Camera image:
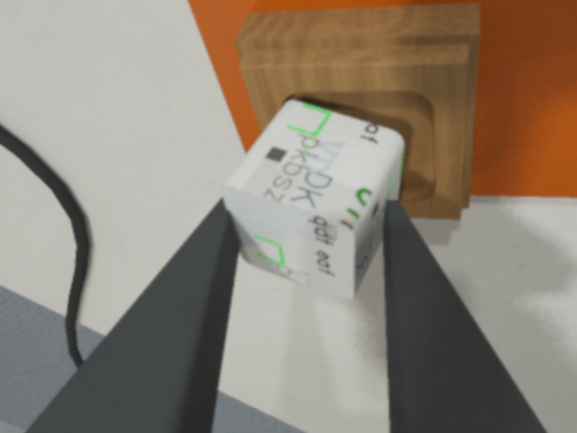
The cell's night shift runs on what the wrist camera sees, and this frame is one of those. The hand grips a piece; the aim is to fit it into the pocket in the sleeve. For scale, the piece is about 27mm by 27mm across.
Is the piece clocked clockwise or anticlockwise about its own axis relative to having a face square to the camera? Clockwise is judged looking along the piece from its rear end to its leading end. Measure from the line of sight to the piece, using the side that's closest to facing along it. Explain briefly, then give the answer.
Across its leading end, its midline runs from (288, 144) to (400, 180)
Square to the camera, that would run from (290, 129) to (394, 194)
So it's rolled about 22° anticlockwise
Answer: anticlockwise
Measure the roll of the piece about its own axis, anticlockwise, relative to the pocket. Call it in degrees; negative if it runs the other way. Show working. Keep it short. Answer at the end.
Across its leading end, its midline runs from (288, 144) to (400, 180)
Matched to the pocket, that would run from (290, 151) to (400, 173)
So it's rolled about 9° clockwise
Answer: -9
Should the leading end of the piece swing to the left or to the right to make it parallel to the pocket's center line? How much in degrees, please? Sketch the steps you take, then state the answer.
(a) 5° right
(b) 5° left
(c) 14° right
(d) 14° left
Leading end at (343, 162)
20 mm back along its center line: (302, 227)
If it were straight, that would be at (326, 231)
The difference has a component of 24.5 px to the left
At about 5.0 px/mm, that's 24.5 / 5.0 = 4.9 mm
Its rear end leans asin(4.9 / 20) = 14° that way, so its leading end points to the right
Answer: d
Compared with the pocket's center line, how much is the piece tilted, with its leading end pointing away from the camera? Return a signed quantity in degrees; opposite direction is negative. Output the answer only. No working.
-4
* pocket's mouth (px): (362, 152)
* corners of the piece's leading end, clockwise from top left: (283, 96), (405, 134), (395, 218), (293, 184)
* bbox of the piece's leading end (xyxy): [283, 96, 405, 218]
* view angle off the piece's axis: 51°
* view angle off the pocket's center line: 43°
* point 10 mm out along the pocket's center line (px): (355, 184)
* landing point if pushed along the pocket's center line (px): (346, 149)
